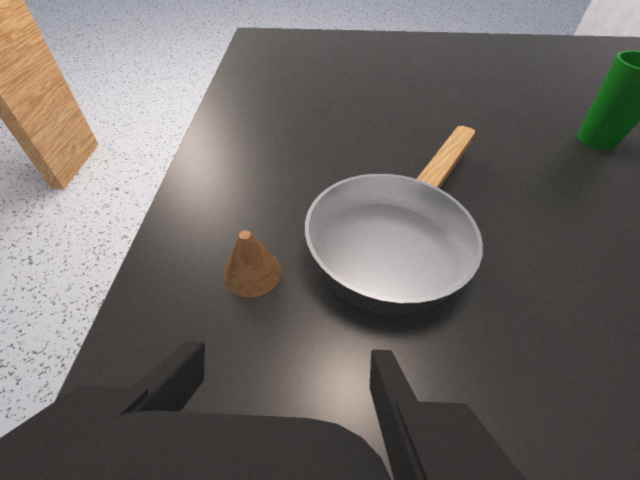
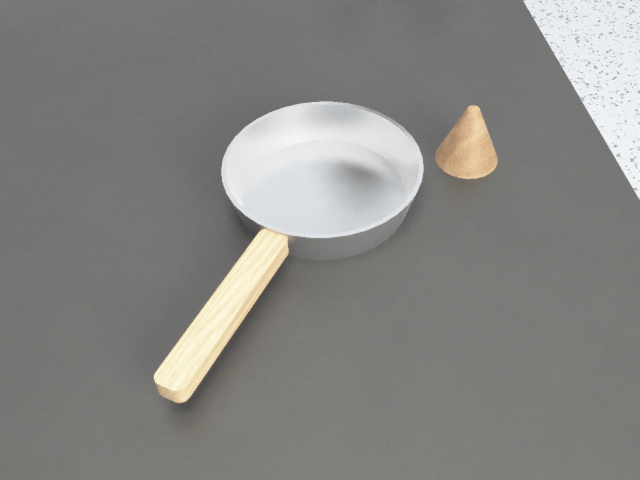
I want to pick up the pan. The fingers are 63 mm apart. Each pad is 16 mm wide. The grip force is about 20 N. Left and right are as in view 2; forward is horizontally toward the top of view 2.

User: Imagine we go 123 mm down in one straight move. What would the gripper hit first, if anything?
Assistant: The table
